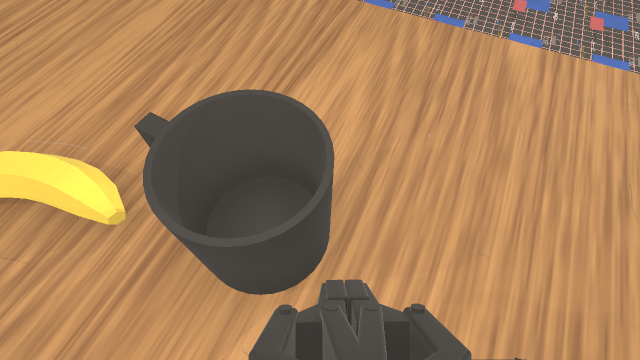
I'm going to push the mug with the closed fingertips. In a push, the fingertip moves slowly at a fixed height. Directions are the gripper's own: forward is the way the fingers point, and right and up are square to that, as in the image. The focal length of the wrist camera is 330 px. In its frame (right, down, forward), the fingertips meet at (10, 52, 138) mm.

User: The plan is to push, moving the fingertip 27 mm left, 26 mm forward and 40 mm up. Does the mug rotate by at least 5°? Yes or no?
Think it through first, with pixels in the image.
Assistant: The push goes from (344, 305) to (285, 202).
In the image, it goes mostly up.
The center of mass is at (249, 201). Projected to the push's height, it's at (240, 176).
The push's line passes right of the center of mass.
Pushing up, right of the center of mass, turns it counterclockwise.
Answer: Yes
